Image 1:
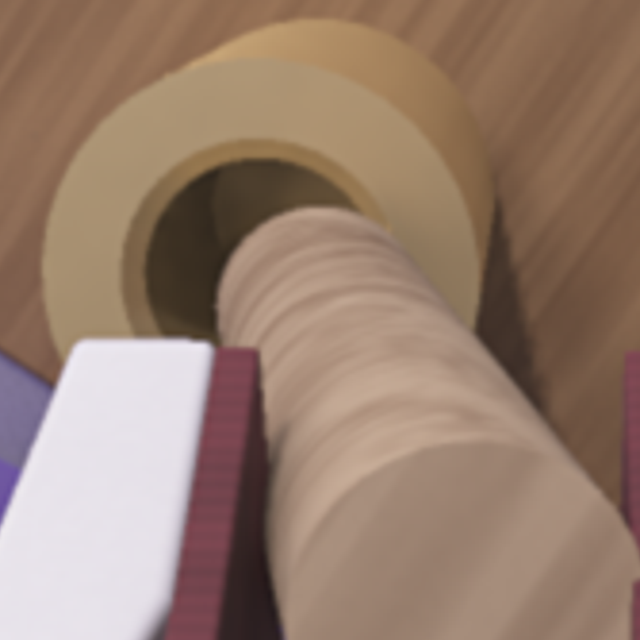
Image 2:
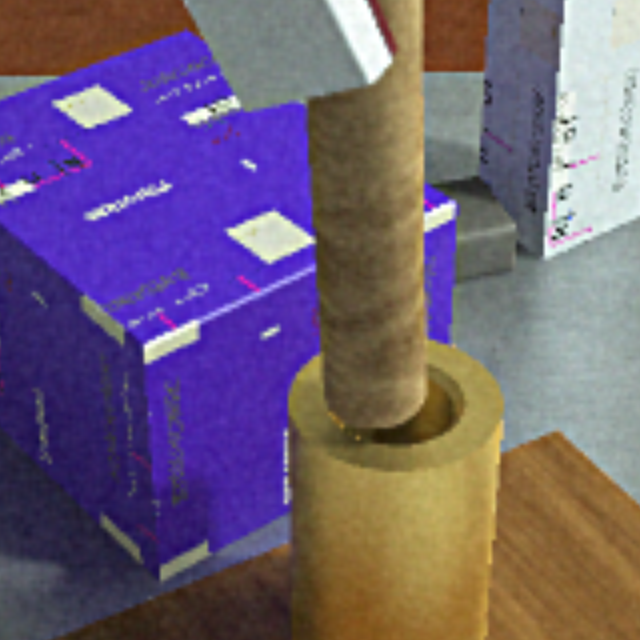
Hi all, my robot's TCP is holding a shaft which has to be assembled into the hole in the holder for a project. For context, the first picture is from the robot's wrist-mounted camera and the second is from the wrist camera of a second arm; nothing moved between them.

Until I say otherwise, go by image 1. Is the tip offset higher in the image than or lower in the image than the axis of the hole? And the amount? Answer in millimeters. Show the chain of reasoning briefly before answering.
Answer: Tip at (321, 311), hole at (261, 280)
Gap along the axis ≈ 5.7 mm
Pushed straight in, it lands at (327, 300)
Its miss has a component of 20.5 px down in the image
Scale that way ≈ 11.87 px/mm
Offset = 20.5 / 11.87 = 1.7 mm
Answer: lower, 1.7 mm
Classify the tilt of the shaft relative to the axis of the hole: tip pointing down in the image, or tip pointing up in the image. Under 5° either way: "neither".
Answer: neither
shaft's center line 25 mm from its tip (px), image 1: (346, 362)
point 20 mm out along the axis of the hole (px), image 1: (233, 319)
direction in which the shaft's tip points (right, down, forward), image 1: [-0.16, -0.22, 0.96]
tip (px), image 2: (374, 390)
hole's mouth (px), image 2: (395, 400)
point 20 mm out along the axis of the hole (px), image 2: (399, 306)
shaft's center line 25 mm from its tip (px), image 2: (370, 283)
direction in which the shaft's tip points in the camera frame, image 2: [0.00, 0.72, 0.70]
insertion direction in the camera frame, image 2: [-0.04, 0.81, 0.58]
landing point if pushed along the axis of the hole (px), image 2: (374, 417)
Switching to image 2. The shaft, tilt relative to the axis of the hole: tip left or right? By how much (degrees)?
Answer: right, 2°
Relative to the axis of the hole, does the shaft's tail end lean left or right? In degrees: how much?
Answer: left, 2°
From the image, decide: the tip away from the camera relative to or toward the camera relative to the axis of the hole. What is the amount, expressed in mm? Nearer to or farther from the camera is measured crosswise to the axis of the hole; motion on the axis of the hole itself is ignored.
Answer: toward, 4.6 mm
